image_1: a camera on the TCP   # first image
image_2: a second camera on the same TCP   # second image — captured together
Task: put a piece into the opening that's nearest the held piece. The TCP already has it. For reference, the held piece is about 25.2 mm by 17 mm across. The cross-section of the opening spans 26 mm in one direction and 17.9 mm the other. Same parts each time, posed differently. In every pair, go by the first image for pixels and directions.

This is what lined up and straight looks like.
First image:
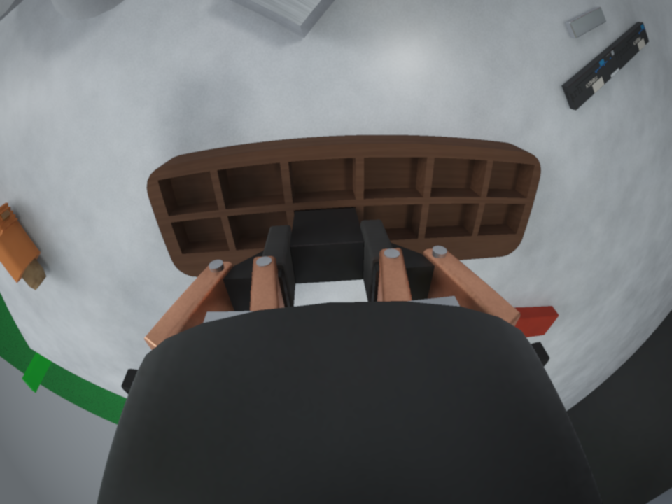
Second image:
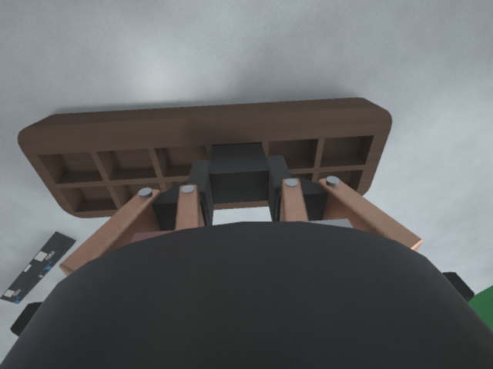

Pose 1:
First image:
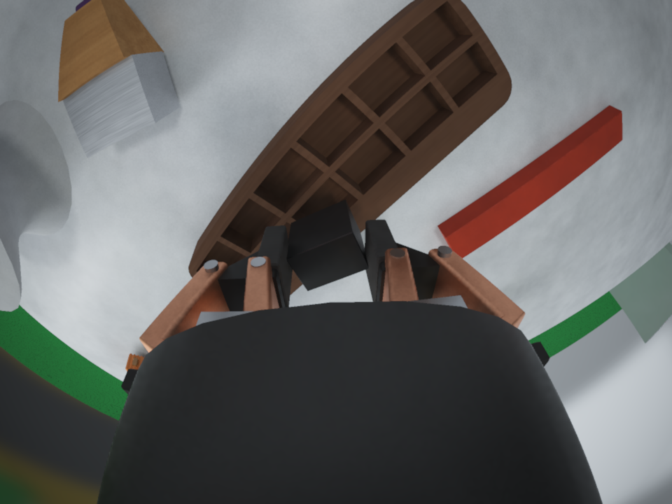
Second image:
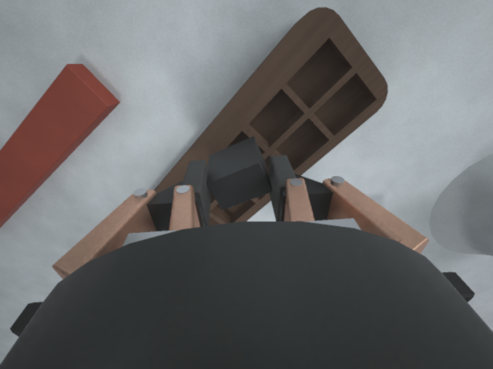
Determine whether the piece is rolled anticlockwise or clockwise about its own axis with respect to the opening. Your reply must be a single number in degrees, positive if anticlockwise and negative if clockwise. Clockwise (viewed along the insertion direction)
-23
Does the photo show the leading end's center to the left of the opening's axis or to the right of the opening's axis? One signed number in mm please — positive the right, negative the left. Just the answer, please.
-1
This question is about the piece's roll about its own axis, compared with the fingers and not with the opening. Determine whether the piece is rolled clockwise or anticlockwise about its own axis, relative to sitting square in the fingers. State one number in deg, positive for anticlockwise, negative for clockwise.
22
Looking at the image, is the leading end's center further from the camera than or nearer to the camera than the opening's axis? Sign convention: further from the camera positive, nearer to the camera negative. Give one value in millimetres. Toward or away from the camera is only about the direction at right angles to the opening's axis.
3
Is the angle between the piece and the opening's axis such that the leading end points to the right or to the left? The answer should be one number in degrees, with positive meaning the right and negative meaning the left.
4
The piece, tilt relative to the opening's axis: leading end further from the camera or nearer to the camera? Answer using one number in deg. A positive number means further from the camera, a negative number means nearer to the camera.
7
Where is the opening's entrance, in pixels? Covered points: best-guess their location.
[324, 208]

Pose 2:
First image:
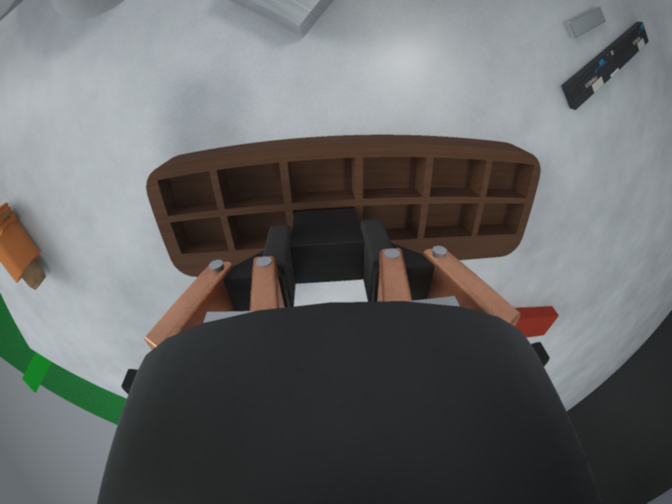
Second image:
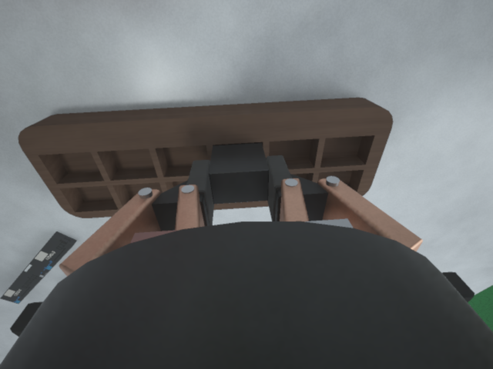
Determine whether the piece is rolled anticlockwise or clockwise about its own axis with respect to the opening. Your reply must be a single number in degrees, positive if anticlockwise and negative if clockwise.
0
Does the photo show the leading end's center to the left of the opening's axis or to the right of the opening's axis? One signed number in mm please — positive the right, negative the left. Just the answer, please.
0
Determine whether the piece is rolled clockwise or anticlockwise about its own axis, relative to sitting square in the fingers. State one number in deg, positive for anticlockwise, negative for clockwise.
0
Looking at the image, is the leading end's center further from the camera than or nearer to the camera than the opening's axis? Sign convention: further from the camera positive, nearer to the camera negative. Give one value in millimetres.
0
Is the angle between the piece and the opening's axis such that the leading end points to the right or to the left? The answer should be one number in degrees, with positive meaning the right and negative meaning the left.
0
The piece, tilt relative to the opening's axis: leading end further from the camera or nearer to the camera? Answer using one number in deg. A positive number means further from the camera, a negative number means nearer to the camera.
0
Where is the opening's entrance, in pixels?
[325, 226]

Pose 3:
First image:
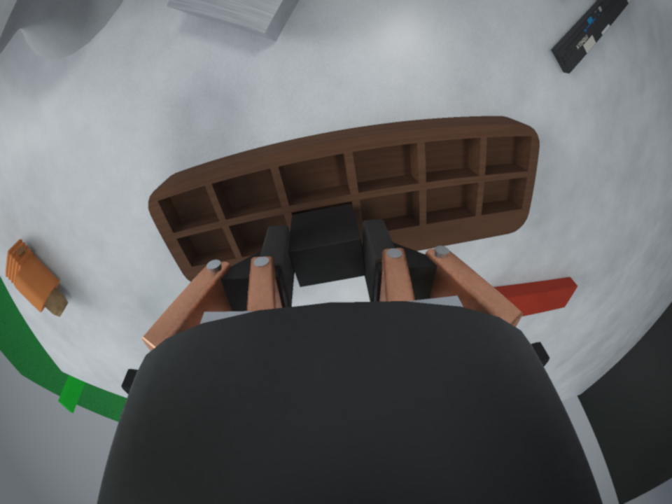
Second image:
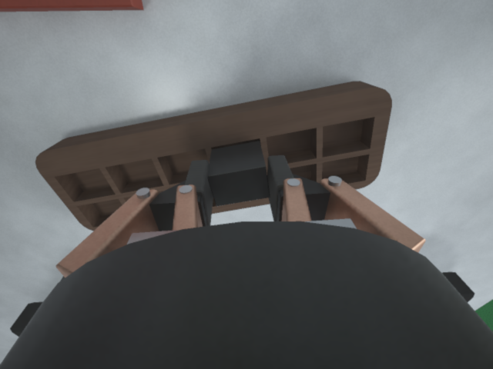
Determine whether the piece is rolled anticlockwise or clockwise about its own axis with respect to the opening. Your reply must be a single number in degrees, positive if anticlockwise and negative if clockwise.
0
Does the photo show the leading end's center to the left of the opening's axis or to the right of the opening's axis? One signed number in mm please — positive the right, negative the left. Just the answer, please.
0
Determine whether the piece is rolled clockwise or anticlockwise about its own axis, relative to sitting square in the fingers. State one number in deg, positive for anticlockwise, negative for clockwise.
8
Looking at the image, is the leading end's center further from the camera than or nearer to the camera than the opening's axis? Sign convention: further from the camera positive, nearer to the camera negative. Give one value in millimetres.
0
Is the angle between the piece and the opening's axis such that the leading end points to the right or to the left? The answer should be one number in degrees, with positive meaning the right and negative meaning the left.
0
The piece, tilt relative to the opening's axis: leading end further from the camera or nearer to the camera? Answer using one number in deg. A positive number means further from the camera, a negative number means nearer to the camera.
0
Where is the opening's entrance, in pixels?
[325, 224]

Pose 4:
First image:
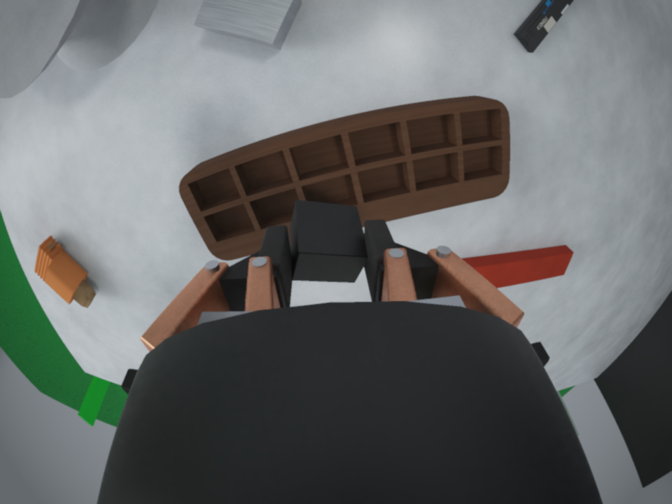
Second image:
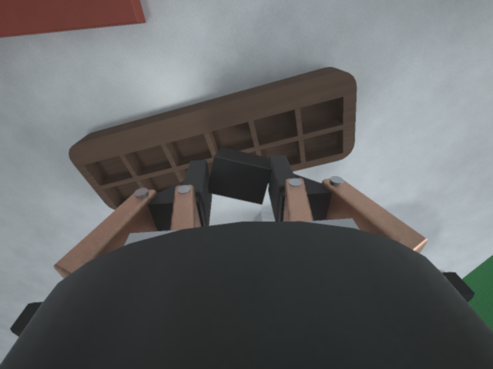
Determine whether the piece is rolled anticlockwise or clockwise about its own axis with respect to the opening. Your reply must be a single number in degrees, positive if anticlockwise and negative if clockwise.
-27
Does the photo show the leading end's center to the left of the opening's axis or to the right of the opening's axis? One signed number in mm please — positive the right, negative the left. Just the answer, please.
-4
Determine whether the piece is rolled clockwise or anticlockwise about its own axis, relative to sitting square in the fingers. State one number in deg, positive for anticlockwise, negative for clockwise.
-16
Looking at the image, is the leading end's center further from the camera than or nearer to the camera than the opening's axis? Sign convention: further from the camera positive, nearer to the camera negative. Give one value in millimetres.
-3
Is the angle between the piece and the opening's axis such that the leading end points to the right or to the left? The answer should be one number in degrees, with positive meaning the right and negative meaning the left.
-3
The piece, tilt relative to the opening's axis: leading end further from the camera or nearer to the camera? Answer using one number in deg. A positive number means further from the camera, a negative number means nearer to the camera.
-17
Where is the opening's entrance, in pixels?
[330, 195]

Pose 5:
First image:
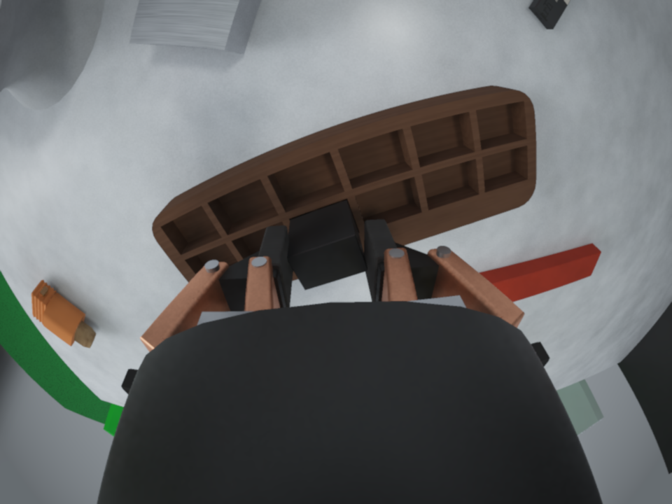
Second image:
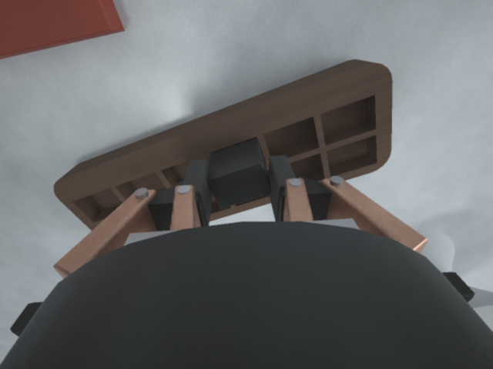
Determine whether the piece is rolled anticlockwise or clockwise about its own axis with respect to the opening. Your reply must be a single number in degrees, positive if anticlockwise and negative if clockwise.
0
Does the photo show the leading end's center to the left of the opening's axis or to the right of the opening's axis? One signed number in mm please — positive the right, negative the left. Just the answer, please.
0
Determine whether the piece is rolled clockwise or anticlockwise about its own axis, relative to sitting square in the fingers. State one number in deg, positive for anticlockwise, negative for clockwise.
17
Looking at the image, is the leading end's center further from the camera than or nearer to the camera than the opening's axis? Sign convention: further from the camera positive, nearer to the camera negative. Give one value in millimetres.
0
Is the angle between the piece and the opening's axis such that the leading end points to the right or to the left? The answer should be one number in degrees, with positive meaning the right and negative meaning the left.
0
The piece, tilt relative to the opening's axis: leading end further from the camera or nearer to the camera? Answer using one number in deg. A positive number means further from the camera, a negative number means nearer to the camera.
0
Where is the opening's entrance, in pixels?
[324, 225]
